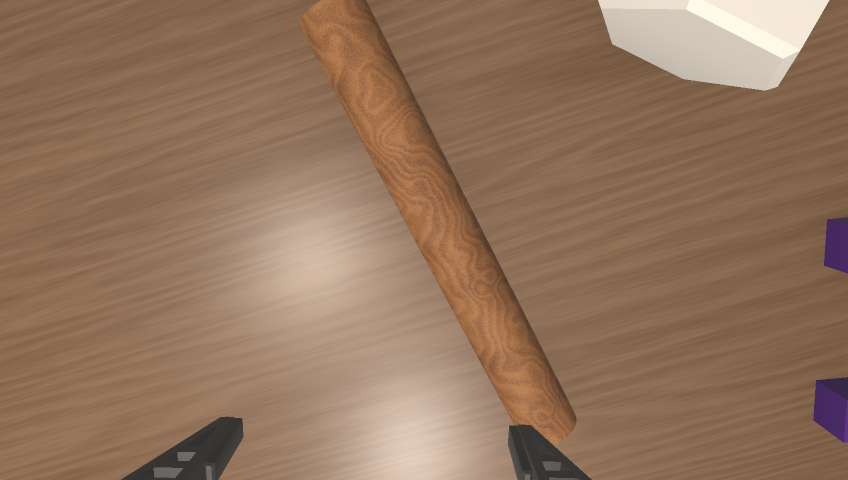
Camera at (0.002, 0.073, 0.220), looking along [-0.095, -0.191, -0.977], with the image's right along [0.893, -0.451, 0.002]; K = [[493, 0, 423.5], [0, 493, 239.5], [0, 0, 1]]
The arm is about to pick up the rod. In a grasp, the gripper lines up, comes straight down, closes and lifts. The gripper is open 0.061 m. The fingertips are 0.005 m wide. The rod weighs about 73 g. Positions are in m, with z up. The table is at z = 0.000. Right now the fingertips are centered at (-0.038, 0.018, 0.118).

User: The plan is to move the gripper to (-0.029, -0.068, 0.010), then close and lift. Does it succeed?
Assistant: No
